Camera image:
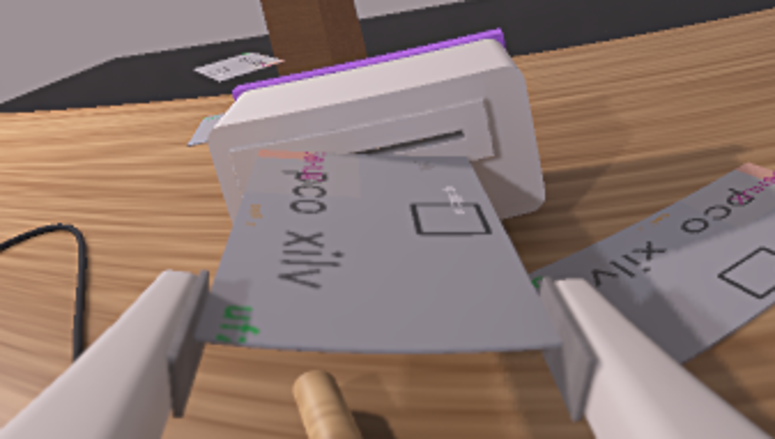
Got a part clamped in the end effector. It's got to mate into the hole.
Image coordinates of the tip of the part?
[363, 155]

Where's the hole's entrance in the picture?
[360, 156]

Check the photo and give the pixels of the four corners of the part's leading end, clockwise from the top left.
[265, 149], [461, 156], [461, 159], [265, 152]

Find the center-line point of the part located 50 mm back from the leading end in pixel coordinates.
[371, 243]

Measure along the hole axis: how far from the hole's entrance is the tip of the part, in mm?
2 mm

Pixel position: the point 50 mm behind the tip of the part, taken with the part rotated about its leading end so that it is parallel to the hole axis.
[349, 246]

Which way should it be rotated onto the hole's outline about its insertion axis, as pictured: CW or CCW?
CCW

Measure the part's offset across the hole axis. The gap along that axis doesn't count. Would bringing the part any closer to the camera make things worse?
Yes

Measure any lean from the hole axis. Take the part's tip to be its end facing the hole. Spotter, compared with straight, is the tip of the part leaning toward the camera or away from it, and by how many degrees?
Away from the camera, 2°

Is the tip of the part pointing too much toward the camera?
No

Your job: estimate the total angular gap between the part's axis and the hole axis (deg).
5°
